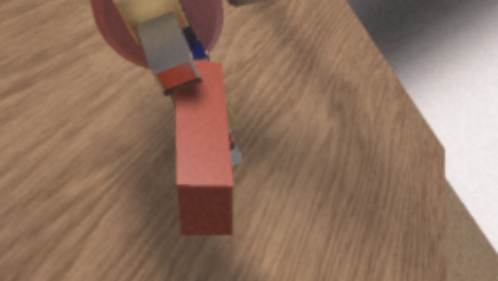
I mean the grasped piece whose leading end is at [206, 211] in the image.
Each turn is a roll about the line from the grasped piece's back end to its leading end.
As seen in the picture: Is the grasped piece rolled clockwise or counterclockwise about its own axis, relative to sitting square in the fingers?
clockwise
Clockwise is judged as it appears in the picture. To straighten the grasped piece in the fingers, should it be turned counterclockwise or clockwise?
counterclockwise
